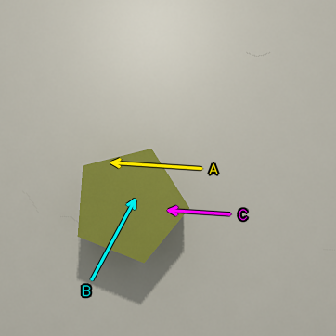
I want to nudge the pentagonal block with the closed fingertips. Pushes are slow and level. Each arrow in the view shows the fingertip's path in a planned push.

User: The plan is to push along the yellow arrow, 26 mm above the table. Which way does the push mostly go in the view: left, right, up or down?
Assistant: left

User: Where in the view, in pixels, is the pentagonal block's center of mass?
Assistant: (129, 206)

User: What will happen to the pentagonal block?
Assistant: It slides, and turns counterclockwise by about 35° (seen from above).
